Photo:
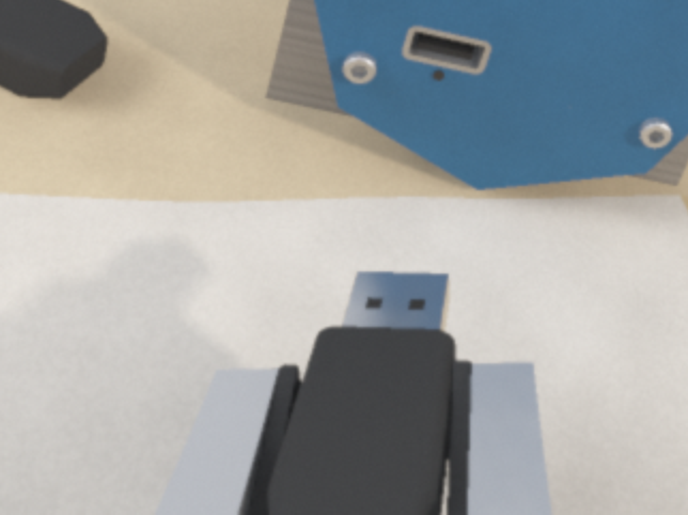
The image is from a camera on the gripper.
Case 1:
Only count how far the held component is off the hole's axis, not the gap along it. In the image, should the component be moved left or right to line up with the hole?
Right

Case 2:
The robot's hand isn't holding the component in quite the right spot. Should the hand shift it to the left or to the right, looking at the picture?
It should shift it to the right.

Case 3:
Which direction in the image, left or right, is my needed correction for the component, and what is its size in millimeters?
Right, 3.4 mm

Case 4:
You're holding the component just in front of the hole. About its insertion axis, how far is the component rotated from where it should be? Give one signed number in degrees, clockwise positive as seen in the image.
-16°

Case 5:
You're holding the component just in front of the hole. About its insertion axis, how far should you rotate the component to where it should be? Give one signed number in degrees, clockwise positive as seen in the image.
+16°

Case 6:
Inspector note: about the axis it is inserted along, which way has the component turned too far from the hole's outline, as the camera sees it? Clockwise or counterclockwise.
counterclockwise

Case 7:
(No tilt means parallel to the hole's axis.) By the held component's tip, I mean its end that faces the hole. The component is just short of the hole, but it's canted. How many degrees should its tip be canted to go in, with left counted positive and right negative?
+5°

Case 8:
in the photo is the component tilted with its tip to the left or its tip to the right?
right

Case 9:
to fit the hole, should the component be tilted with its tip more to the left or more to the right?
left

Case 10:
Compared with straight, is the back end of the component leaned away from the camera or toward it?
Toward the camera

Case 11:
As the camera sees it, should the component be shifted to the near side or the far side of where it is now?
the near side

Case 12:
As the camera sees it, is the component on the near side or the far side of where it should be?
the far side

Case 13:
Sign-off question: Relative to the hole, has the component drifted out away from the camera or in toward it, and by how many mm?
Out away from the camera, 3.9 mm
